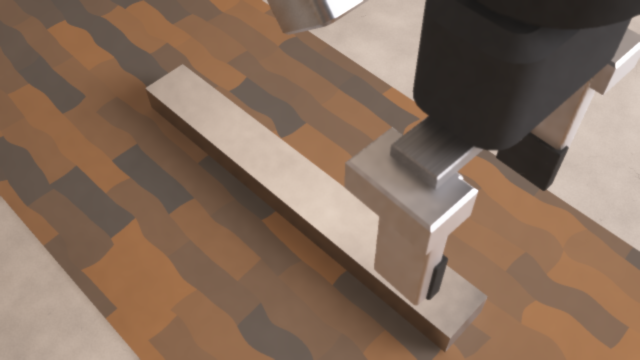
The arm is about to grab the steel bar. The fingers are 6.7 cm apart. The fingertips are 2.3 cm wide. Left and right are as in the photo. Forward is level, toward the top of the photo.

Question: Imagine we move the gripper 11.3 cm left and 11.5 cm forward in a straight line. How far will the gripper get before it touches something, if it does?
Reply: All the way
